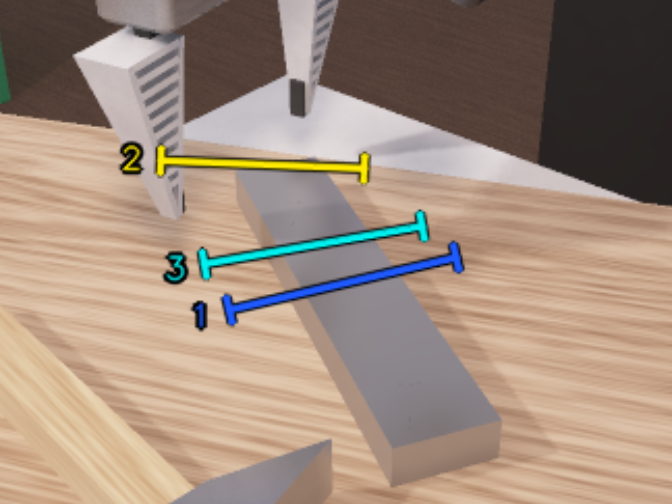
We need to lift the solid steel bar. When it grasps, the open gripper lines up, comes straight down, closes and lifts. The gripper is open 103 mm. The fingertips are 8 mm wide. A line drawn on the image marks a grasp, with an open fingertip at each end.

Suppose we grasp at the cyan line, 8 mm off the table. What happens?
It swings in the fingers, since they grip too far from its center of mass.
